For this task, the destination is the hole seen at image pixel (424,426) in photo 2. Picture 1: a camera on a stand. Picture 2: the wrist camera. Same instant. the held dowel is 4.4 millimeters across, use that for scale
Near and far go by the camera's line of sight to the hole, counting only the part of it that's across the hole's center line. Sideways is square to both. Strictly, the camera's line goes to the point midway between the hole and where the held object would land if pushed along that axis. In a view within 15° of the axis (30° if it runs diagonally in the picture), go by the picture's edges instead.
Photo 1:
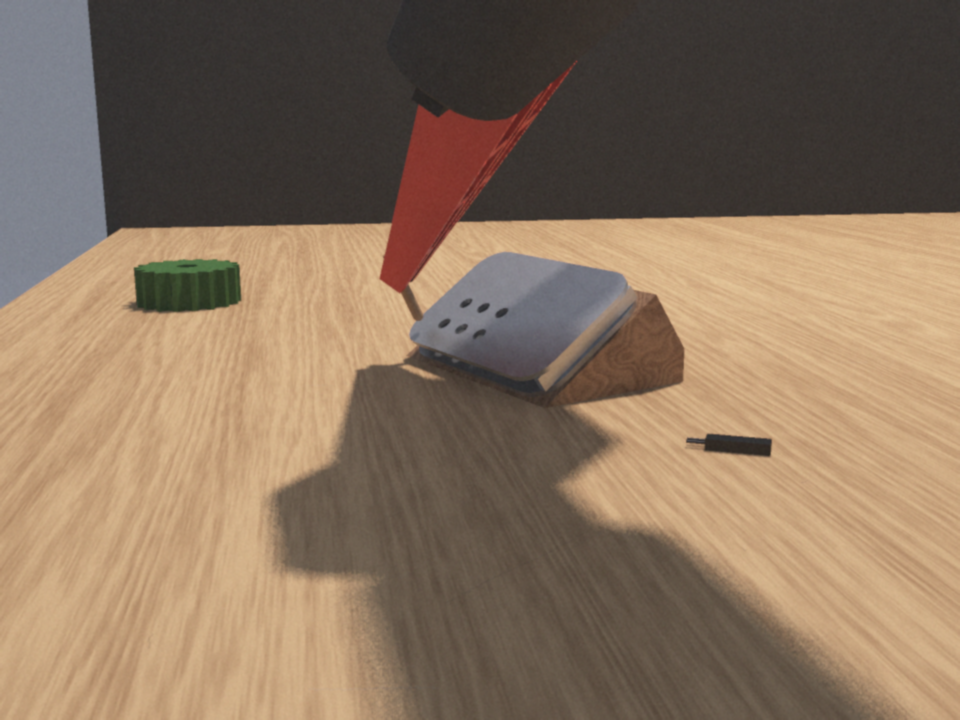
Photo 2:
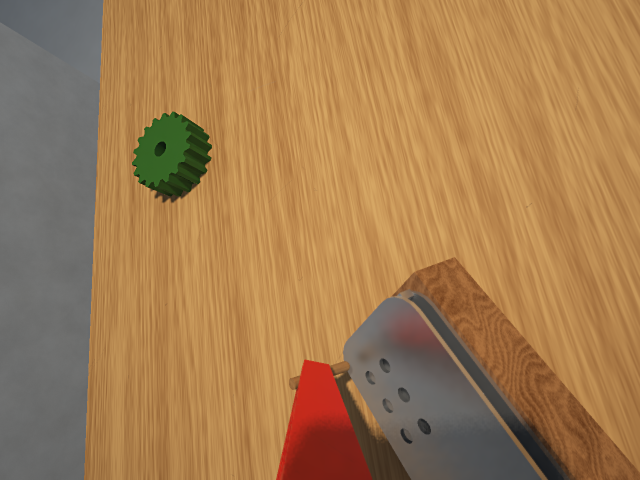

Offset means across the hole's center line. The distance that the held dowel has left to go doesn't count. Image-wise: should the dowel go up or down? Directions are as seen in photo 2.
Down

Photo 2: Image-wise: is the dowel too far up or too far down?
Too far up

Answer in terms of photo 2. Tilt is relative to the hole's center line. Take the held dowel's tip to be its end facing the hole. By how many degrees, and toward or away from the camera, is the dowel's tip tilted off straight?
9 degrees, away from the camera.

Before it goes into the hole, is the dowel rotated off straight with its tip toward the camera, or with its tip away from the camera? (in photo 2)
It's rotated with its tip away from the camera.

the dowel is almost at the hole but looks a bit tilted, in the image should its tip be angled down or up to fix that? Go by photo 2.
its tip should be angled up.

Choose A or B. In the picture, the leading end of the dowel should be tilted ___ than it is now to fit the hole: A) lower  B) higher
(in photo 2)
B

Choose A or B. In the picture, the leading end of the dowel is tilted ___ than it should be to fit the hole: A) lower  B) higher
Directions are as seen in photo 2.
A

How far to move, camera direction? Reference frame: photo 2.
18 mm toward the camera.
